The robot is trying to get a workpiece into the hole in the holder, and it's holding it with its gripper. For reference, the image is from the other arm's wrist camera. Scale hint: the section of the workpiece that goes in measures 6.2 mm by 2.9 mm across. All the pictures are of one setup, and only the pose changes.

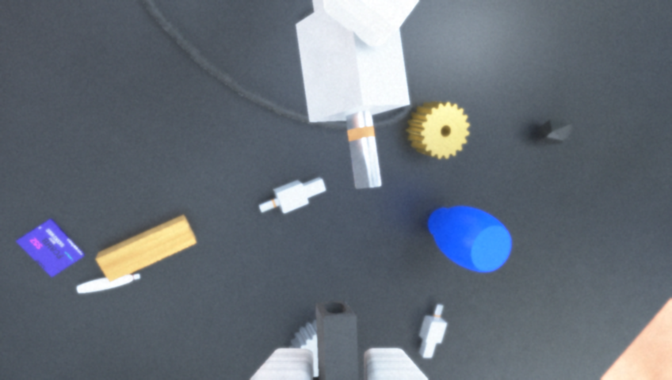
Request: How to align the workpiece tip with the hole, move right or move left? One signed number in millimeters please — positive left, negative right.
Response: +7.4

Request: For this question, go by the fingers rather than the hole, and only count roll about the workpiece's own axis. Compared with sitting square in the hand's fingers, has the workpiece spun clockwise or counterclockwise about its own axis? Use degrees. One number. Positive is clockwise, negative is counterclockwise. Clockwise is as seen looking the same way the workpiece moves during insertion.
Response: -27

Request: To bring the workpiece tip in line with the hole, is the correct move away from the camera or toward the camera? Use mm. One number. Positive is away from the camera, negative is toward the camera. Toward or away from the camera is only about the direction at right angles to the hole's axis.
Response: -1.5

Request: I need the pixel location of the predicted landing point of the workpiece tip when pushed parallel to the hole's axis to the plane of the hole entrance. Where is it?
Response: (372, 304)

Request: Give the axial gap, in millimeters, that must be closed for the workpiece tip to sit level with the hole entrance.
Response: 23.3 mm

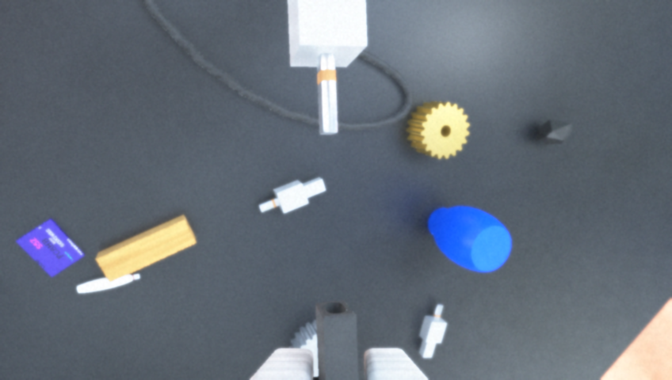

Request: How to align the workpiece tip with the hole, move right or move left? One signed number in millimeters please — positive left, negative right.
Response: 0.0

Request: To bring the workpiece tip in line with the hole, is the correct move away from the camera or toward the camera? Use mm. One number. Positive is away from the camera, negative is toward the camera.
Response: 0.0

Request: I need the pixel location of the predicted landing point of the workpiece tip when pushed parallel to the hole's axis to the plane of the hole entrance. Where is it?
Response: (334, 307)

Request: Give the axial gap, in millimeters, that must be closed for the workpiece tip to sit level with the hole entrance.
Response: 34.0 mm

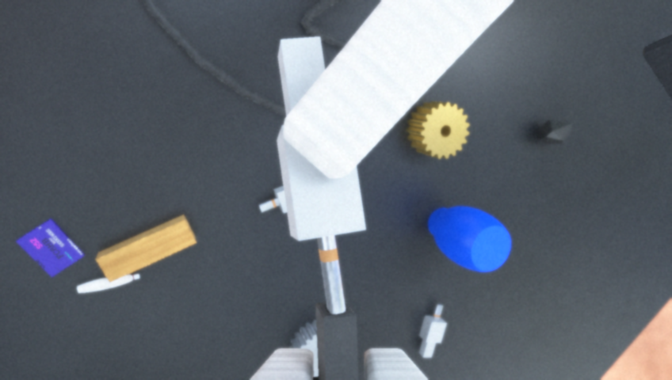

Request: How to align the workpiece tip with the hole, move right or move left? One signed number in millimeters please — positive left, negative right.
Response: +0.3

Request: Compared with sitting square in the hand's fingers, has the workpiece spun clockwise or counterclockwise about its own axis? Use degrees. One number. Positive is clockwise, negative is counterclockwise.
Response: -2

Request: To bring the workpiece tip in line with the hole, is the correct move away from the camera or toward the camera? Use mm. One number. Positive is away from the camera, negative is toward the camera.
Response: +2.8

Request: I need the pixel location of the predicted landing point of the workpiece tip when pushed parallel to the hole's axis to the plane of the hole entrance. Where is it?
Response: (336, 312)

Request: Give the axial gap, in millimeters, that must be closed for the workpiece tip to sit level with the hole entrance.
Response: 0.5 mm

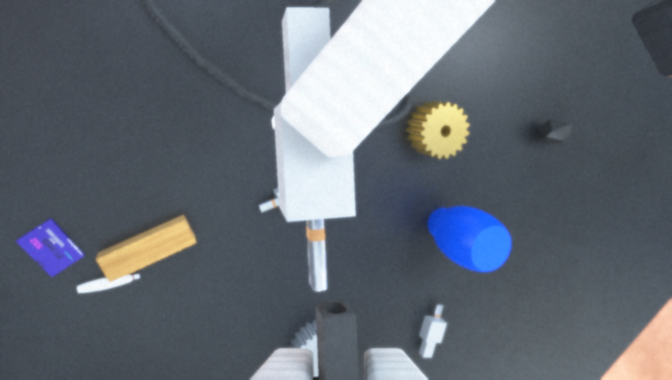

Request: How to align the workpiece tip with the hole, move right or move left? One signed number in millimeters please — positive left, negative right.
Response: -3.1

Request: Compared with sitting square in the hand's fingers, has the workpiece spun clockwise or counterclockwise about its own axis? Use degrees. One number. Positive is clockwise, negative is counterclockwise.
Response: 0

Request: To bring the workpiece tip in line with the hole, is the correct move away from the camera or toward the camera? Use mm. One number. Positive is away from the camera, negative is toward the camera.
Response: +0.6

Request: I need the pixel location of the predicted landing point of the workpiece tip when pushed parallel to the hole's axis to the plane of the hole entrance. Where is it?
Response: (319, 309)

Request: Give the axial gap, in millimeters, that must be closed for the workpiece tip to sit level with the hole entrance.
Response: 4.6 mm

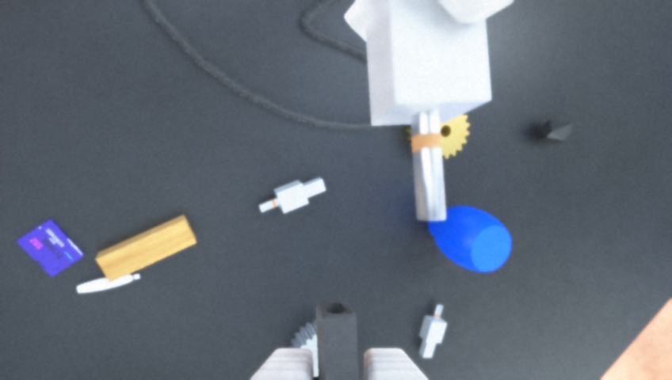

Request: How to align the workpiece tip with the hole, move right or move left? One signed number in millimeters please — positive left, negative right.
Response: +16.1

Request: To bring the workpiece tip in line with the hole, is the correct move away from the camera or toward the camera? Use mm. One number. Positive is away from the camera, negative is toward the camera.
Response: +23.9

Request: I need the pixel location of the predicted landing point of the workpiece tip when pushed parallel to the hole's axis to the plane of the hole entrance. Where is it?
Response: (435, 359)

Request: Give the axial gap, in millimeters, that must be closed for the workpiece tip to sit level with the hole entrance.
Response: 19.7 mm

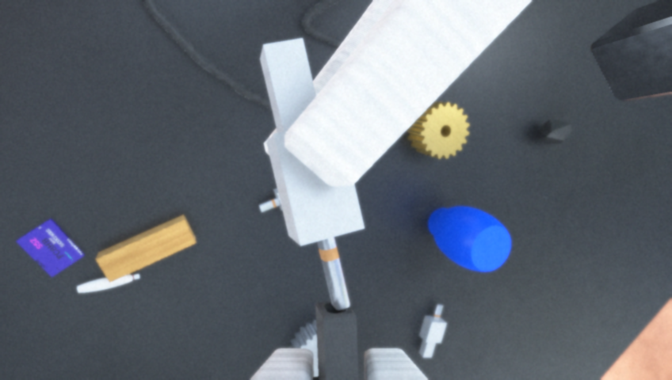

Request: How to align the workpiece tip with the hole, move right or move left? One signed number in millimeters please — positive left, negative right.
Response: +1.2

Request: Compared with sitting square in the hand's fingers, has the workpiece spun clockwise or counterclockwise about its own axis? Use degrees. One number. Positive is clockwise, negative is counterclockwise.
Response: +3

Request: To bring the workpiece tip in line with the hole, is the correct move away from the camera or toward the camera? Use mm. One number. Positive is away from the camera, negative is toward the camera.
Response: -0.2

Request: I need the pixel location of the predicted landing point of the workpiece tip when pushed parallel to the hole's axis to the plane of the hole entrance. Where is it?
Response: (341, 307)

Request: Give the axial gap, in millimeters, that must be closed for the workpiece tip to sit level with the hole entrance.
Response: 0.5 mm

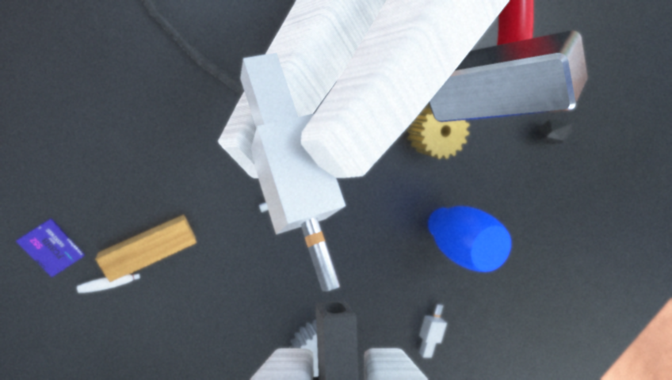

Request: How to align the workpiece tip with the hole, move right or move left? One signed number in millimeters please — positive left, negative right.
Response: -0.7

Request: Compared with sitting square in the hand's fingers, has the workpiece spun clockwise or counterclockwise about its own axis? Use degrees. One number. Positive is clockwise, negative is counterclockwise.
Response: +29

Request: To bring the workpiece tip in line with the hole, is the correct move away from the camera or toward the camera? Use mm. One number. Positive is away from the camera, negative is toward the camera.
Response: -4.2

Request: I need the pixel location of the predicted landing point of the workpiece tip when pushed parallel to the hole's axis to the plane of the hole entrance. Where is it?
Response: (331, 301)

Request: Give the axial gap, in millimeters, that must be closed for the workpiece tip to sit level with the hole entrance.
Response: 2.5 mm
